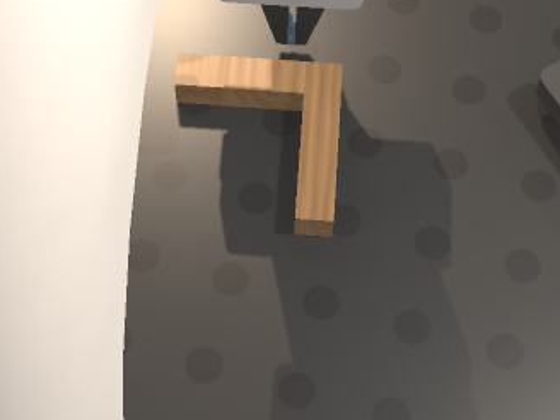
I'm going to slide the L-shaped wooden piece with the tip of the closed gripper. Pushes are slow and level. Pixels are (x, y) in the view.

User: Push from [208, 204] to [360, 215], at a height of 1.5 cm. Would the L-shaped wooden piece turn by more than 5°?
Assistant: Yes
